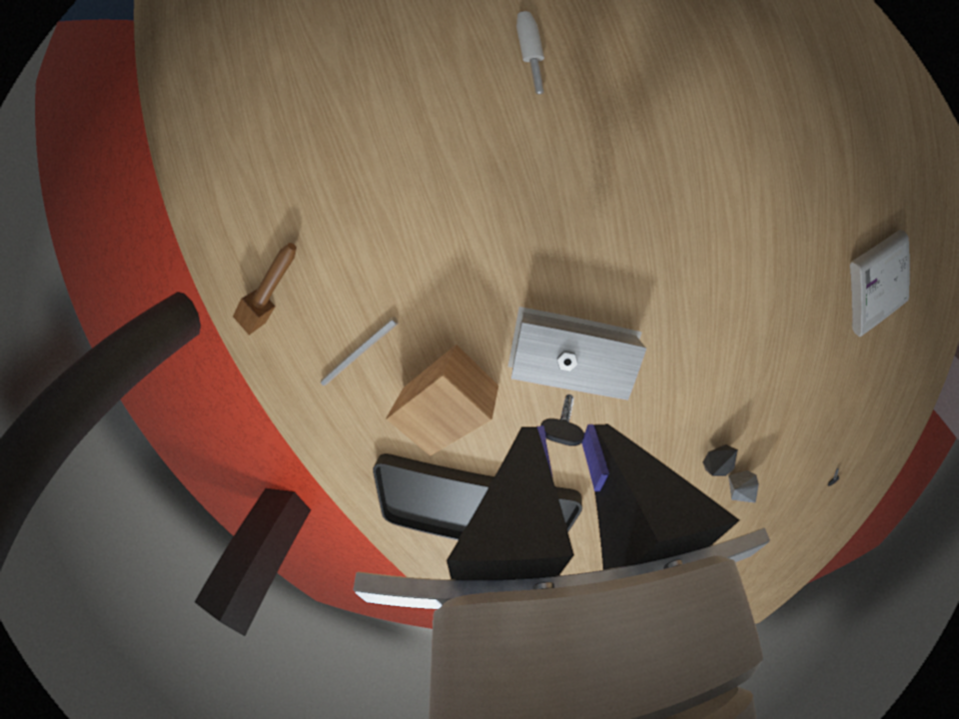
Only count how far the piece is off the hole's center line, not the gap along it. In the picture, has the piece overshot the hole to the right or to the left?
It has overshot to the left.
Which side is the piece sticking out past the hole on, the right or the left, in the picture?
left
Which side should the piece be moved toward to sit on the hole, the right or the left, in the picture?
right
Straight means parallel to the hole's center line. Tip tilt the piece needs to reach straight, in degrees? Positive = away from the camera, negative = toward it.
-3°
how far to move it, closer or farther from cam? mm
closer, 7.0 mm
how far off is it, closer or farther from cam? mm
farther, 7.0 mm
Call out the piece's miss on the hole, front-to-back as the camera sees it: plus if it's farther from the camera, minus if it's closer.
+7.0 mm
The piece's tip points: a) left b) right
b
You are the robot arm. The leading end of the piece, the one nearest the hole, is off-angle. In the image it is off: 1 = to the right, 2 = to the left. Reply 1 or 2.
1
